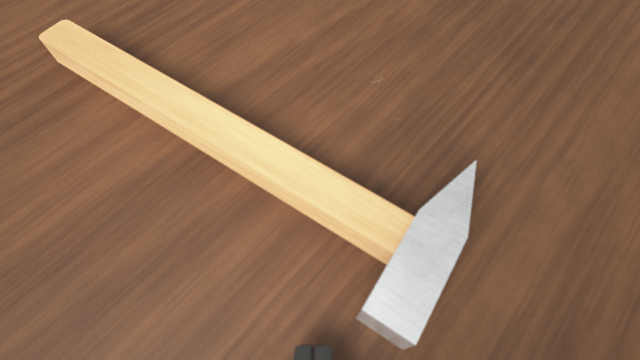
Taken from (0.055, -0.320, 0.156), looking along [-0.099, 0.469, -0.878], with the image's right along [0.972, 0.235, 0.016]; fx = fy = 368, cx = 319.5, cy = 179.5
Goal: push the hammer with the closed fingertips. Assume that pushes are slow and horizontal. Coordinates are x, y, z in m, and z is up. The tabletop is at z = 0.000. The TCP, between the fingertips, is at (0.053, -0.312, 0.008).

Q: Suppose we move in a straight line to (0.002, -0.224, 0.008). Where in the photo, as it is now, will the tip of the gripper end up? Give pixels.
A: (255, 135)

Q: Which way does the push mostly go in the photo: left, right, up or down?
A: up

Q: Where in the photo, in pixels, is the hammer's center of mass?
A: (383, 234)

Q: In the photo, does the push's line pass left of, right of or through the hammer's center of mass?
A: Left of it

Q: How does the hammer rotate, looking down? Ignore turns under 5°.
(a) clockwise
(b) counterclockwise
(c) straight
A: a

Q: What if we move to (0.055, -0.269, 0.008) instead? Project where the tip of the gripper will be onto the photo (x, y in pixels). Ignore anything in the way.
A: (344, 246)

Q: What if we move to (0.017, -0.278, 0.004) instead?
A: (251, 247)

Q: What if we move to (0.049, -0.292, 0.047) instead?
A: (317, 272)
